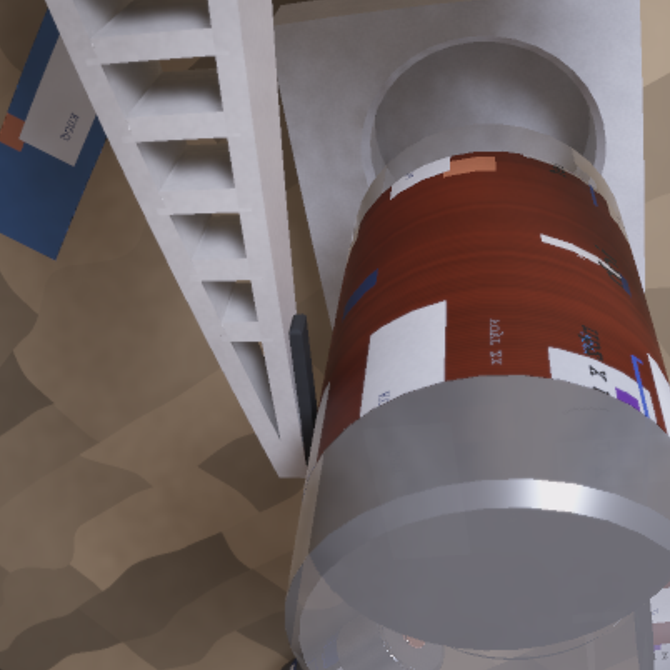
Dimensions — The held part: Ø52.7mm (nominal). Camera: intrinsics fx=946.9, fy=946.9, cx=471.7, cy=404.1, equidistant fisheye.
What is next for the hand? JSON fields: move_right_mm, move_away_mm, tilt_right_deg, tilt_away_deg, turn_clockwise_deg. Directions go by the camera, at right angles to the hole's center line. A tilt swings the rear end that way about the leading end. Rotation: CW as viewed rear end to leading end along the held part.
{"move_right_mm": 0.0, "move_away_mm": 0.0, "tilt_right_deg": 0, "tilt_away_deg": 0, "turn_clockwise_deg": 0}
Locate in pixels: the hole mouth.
(483, 152)
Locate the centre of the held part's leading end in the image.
(488, 244)
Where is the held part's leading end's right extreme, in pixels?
(612, 239)
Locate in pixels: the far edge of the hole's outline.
(488, 250)
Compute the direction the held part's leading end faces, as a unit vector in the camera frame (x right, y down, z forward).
[-0.01, -0.63, 0.77]
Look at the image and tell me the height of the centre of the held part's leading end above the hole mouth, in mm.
44
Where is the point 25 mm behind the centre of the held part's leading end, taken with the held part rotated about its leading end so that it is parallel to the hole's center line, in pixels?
(492, 315)
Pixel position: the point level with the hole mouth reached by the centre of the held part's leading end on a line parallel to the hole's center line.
(484, 152)
